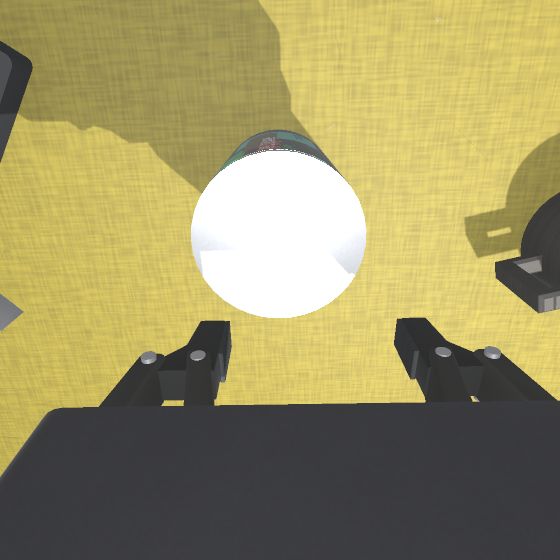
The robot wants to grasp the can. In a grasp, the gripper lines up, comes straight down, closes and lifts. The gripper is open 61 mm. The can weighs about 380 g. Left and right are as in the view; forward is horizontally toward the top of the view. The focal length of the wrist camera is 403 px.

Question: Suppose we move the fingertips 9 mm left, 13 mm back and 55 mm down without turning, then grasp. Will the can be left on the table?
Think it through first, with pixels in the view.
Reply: Open fingertips: (226, 297) and (346, 296)
Their height above the table: 89 mm
Way in: clear.
The fingers overlap it by 21 mm from their tips.
They meet a corner or a slope.
That's too steep for friction to hold.
Answer: Yes

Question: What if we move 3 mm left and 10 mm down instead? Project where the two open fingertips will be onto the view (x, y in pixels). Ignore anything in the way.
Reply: (226, 320) and (381, 318)

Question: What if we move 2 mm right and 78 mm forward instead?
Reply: (224, 106) and (432, 103)

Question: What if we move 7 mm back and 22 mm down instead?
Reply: (237, 320) and (379, 318)

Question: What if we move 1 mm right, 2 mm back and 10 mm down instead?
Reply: (236, 325) and (390, 322)
